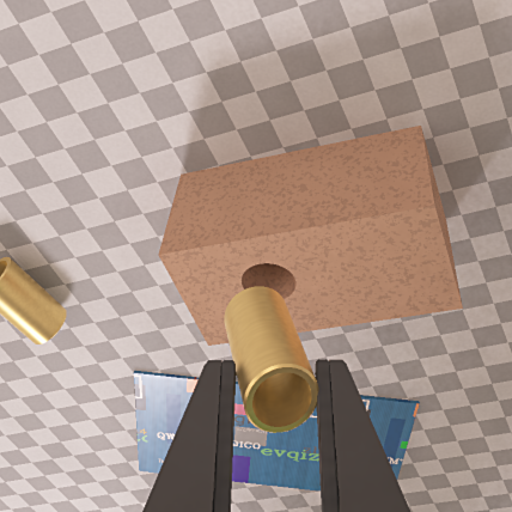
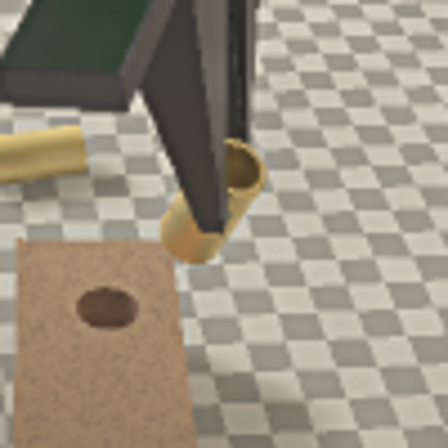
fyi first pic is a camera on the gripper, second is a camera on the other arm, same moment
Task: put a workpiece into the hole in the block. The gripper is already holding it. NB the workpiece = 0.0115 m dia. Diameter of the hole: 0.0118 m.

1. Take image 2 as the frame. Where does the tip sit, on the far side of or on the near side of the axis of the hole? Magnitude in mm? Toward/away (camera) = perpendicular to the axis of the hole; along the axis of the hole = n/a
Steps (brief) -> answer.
Image 2: tip at (190, 235), hole at (107, 308)
Image 1: tip at (256, 315), hole at (268, 282)
Let g be the gap along the axis, d the offset away from image 2's camera, and s the offset to the right in image 2
s ≈ 14.1 mm
In image 2 it looks 13.4 mm out along the axis: 0.76 g + 0.65 d - 0.02 s = 13.4
In image 1 it looks -1.7 mm across the axis (right is positive): -0.96 d - 0.28 s = -1.7
Solving: g = 20.0 mm, d = -2.3 mm
Answer: 2.3 mm to the near side

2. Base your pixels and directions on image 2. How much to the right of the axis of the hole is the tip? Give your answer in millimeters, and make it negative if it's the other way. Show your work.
Tip at (190, 235), hole at (107, 308)
Gap along the axis ≈ 20.0 mm
Pushed straight in, it lands at (183, 322)
Its miss has a component of 76.9 px right
Scale that way ≈ 5.46 px/mm
Offset = 76.9 / 5.46 = 14.1 mm
Answer: 14.1

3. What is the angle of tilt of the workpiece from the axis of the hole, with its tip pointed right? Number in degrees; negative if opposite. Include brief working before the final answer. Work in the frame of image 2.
Tip at (190, 235)
20 mm back along its center line: (228, 176)
If it were straight, that would be at (196, 142)
The difference has a component of 33.0 px right
At about 5.95 px/mm, that's 33.0 / 5.95 = 5.5 mm
Its rear end leans asin(5.5 / 20) = 16° that way, so its tip points left
Answer: -16

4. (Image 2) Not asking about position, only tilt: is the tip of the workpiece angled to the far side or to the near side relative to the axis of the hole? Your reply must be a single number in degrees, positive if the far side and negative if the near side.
20
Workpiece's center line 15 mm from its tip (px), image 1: (271, 366)
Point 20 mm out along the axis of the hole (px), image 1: (260, 365)
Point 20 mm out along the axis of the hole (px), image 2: (111, 221)
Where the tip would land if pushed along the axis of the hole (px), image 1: (265, 234)
